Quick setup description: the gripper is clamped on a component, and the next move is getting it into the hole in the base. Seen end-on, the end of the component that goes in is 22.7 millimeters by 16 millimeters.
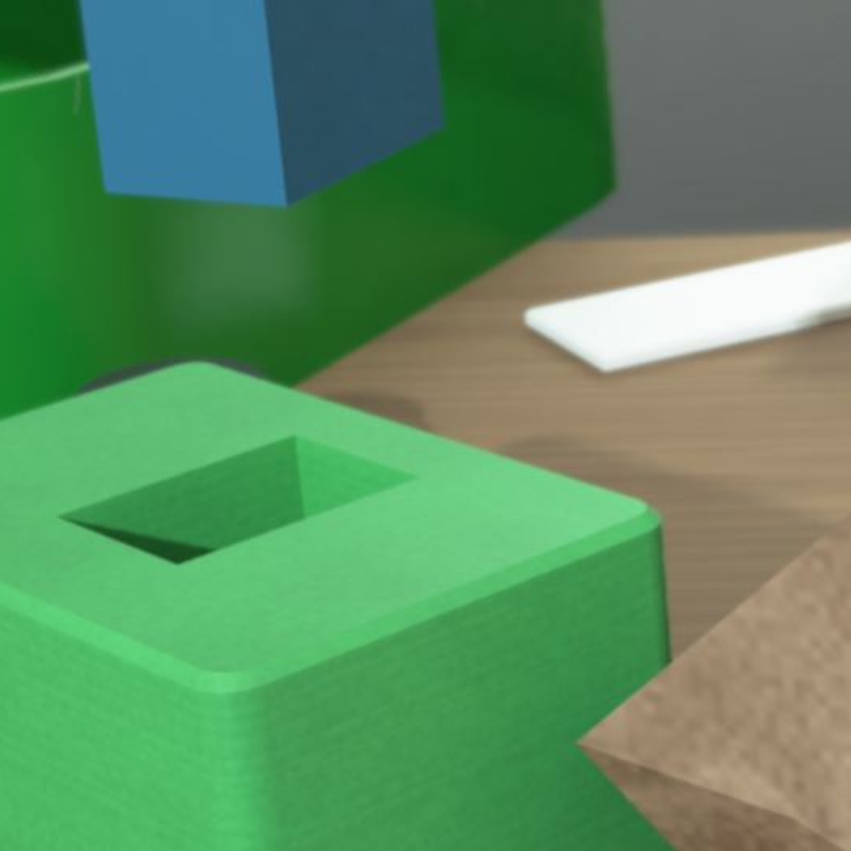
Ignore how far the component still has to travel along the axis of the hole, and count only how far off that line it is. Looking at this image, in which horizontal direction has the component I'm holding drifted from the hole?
To the right.
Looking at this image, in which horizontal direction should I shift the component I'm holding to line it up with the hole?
To the left.
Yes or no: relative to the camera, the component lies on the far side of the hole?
No
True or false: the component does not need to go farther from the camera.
False
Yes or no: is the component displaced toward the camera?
Yes
